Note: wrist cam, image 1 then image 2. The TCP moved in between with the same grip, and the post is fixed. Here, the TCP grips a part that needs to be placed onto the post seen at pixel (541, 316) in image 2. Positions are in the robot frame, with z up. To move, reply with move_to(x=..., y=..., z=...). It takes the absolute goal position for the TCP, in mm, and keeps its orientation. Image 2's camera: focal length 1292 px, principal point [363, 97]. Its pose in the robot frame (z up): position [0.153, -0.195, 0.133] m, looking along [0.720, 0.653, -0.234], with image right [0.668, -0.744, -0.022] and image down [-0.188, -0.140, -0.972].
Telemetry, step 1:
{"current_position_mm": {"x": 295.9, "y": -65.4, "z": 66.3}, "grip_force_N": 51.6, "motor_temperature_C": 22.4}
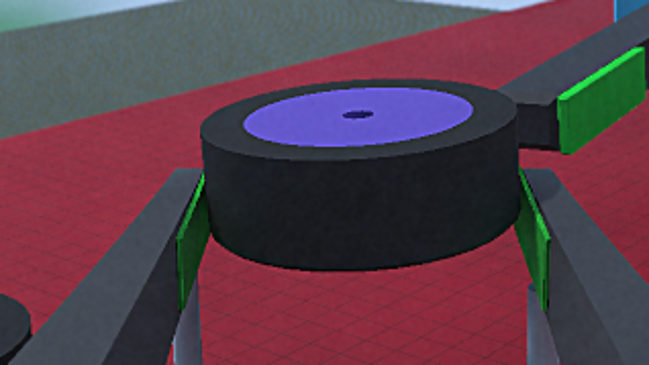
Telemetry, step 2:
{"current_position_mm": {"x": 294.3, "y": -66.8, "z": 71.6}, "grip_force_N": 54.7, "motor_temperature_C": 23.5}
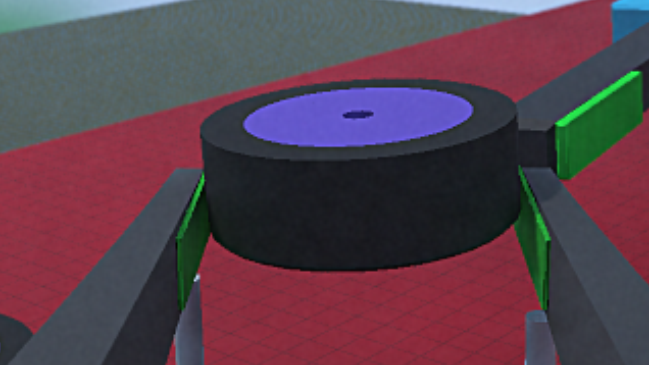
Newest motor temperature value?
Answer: 23.5 C
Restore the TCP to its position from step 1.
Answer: move_to(x=295.9, y=-65.4, z=66.3)
